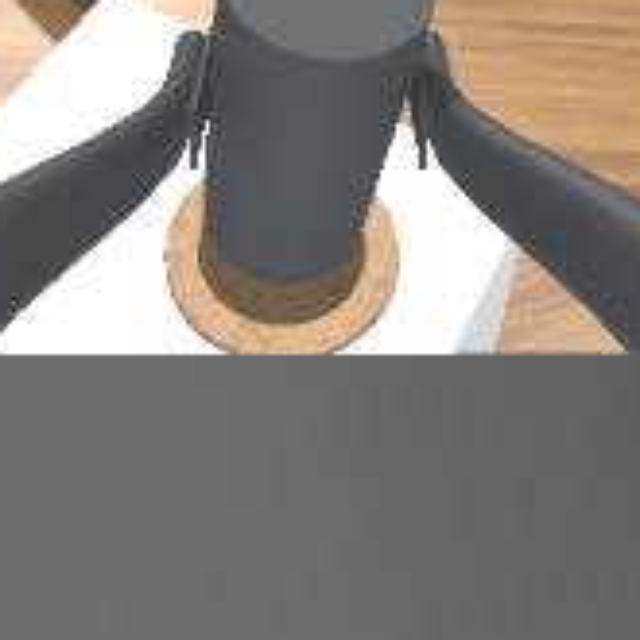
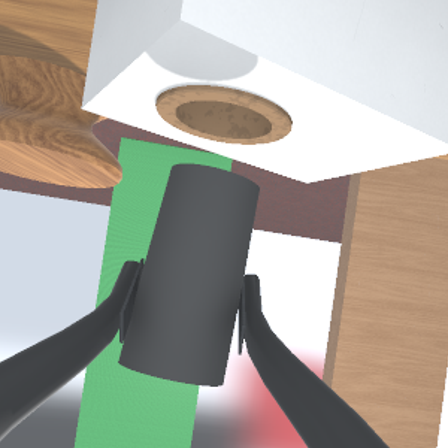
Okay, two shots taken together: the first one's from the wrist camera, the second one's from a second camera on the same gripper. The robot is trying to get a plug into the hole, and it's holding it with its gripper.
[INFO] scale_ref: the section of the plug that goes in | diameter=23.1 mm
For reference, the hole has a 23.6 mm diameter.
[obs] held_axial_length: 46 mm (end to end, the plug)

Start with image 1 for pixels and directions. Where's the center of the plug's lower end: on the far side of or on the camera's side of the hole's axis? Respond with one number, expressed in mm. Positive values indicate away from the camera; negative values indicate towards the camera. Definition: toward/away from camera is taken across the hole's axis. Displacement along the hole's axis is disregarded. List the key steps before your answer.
Image 1: tip at (283, 211), hole at (282, 247)
Image 2: tip at (215, 179), hole at (223, 121)
Let g be the gap along the axis, d the offset away from image 1's camera, and s the offset to the right in image 1
s ≈ -0.1 mm
In image 1 it looks 4.4 mm out along the axis: 0.53 g + 0.85 d = 4.4
In image 2 it looks 13.0 mm out along the axis: 0.94 g + 0.34 d = 13.0
Solving: g = 15.4 mm, d = -4.5 mm
So: -4.5
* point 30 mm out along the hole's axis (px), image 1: (289, 114)
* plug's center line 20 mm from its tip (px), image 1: (301, 117)
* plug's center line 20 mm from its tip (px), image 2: (196, 263)
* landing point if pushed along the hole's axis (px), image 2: (225, 114)
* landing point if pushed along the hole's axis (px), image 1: (280, 276)
